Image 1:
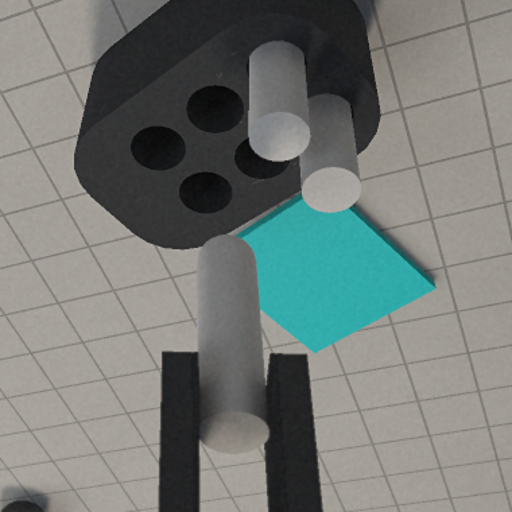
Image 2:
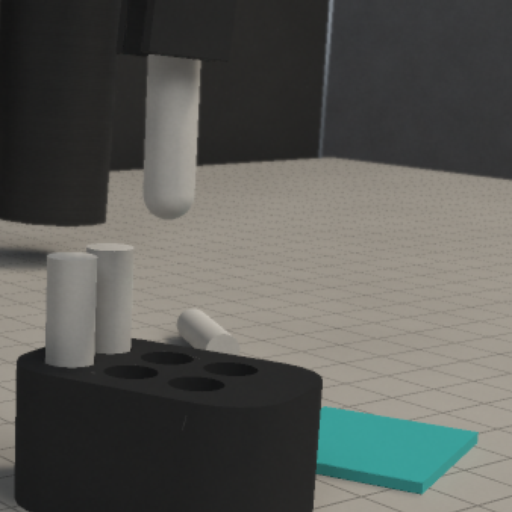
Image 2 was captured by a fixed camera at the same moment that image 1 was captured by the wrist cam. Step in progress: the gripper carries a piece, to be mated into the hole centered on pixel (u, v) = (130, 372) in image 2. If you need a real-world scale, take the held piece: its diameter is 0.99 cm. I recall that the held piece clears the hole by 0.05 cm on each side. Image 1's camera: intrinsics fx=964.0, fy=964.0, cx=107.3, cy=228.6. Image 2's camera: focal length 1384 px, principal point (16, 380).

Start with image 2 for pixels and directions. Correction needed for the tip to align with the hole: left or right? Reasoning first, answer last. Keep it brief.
Tip at (167, 219), hole at (130, 372)
Gap along the axis ≈ 29.4 mm
Pushed straight in, it lands at (161, 366)
Its miss has a component of 30.1 px right
Scale that way ≈ 5.11 px/mm
Offset = 30.1 / 5.11 = 5.9 mm
Final answer: Left
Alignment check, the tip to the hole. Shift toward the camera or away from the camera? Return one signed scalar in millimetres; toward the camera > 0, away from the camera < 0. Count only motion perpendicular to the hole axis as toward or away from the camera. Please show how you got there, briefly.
Image 2: tip at (167, 219), hole at (130, 372)
Image 1: tip at (225, 244), hole at (215, 109)
Let g be the gap along the axis, d the offset away from image 2's camera, and s the offset to the right in image 2
s ≈ 5.9 mm
In image 2 it looks 29.7 mm out along the axis: 0.97 g + 0.25 d = 29.7
In image 1 it looks 2.9 mm across the axis (right is positive): 0.95 d - 0.32 s = 2.9
Solving: g = 29.3 mm, d = 5.0 mm
Final answer: 5.0
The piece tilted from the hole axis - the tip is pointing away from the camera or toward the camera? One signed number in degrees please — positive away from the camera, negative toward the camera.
-3
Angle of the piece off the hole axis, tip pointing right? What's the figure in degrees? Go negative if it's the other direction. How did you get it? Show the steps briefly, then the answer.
Tip at (167, 219)
20 mm back along its center line: (172, 113)
If it were straight, that would be at (172, 114)
The difference has a component of 0.4 px left
At about 5.32 px/mm, that's 0.4 / 5.32 = 0.1 mm
Its rear end leans asin(0.1 / 20) = 0° that way
Final answer: 0
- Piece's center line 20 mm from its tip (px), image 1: (229, 333)
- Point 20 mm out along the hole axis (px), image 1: (211, 175)
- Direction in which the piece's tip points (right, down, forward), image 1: [0.06, -0.67, 0.74]
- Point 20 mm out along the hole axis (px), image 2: (134, 271)
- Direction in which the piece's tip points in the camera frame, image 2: [-0.02, 0.98, 0.21]
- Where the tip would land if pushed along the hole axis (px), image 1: (228, 141)
